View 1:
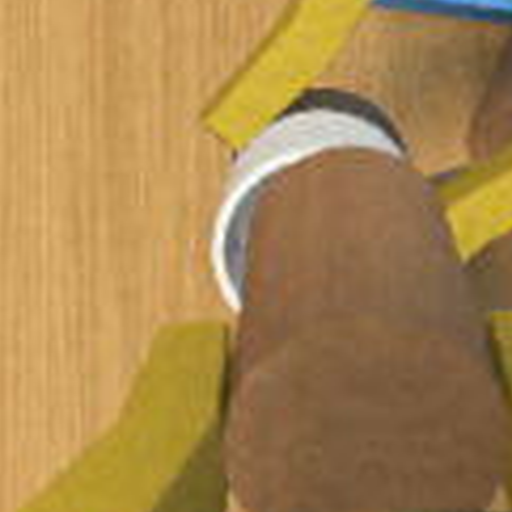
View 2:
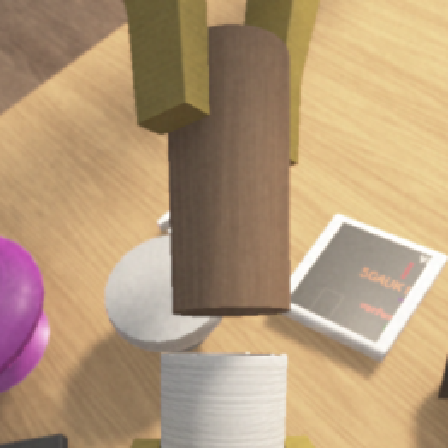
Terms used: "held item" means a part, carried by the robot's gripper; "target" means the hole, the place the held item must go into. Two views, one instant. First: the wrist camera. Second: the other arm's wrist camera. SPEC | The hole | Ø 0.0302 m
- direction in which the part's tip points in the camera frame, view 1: [-0.04, -0.39, 0.92]
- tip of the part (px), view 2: (230, 312)

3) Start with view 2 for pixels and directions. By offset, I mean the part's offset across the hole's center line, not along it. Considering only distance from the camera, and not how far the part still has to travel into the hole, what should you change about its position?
Move it farther from the camera

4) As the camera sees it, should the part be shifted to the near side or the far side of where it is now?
the far side

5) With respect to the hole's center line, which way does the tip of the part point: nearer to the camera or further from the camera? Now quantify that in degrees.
nearer, 2 degrees

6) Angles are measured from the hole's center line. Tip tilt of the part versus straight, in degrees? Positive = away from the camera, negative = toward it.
-2°
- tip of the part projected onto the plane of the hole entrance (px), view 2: (230, 354)
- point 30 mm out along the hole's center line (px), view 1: (324, 328)
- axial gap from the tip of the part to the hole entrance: 10.4 mm
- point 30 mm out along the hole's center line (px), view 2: (226, 235)
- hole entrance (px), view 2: (223, 354)
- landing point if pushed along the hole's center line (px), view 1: (347, 220)
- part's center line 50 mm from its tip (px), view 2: (227, 98)
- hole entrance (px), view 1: (322, 252)

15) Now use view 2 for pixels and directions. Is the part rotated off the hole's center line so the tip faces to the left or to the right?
right

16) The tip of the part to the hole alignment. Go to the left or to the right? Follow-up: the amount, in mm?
left, 1.6 mm

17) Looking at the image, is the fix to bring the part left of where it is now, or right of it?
The fix is to bring it left.
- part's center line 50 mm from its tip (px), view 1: (364, 412)
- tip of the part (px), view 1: (349, 242)
